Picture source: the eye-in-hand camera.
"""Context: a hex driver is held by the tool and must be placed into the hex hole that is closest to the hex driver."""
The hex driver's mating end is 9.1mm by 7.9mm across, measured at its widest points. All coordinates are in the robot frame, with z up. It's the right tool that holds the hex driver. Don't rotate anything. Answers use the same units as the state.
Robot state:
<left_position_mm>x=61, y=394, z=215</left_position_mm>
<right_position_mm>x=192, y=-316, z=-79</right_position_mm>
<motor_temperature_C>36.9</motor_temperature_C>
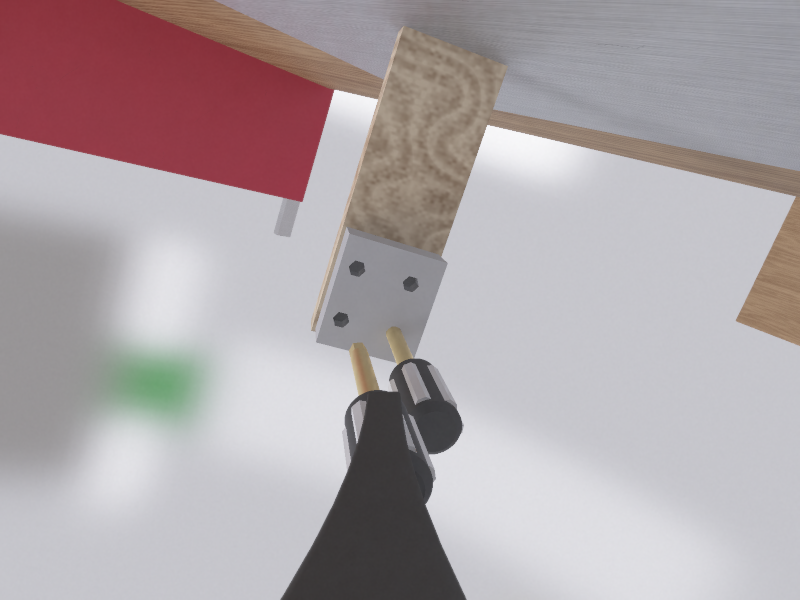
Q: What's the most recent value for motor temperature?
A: 36.9 C
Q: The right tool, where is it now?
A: x=192, y=-316, z=-79
